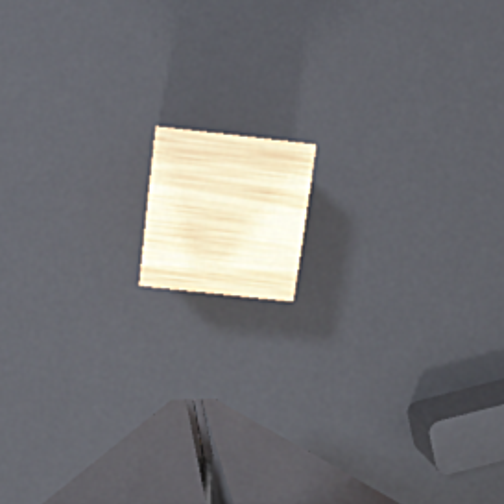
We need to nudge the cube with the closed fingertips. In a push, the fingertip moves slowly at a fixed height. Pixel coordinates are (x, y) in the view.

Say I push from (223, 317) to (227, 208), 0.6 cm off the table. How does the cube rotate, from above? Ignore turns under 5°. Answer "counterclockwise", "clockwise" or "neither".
counterclockwise
